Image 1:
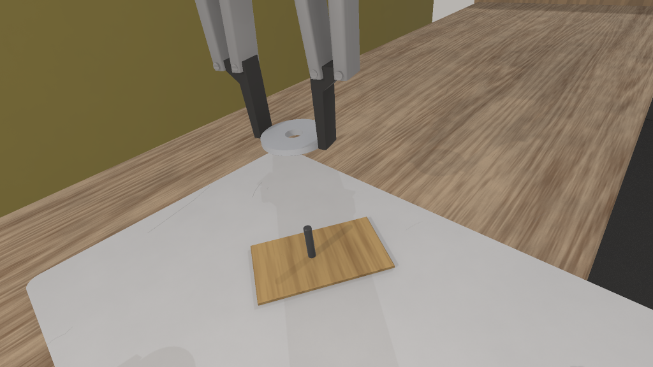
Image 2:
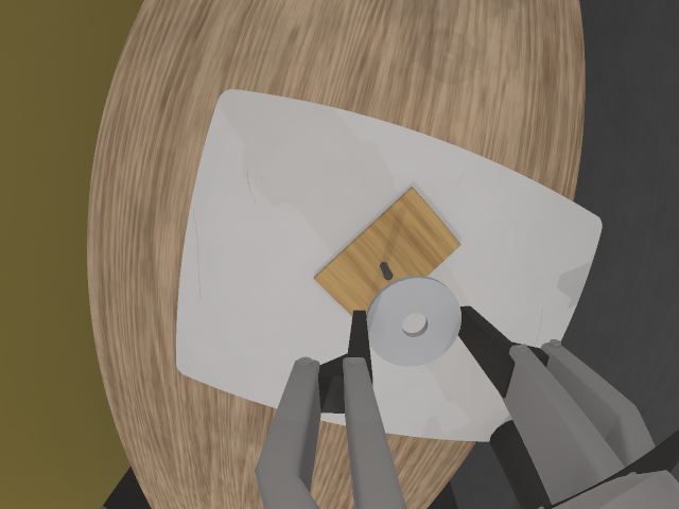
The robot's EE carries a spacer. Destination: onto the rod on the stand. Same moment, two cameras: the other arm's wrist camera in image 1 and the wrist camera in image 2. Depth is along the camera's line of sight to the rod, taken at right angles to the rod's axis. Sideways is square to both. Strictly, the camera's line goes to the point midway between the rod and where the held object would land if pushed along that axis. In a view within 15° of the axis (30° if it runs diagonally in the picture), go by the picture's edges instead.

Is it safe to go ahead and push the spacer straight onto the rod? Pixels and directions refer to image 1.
Yes. It's lined up and straight, so guide it straight on.
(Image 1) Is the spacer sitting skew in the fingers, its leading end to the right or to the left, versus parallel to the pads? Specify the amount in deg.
Can't tell exactly from this view: probably between 14 degrees left and 27 degrees right. A closer look or another angle would help.
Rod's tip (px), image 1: (307, 227)
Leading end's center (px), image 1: (294, 139)
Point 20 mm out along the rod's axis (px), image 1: (304, 208)
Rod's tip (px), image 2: (388, 276)
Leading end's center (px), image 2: (413, 321)
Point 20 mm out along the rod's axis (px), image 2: (392, 284)
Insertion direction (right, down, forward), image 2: [0.02, -0.20, 0.98]
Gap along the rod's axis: 81 mm
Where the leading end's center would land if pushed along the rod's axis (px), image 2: (391, 275)
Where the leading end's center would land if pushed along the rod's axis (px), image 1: (309, 228)
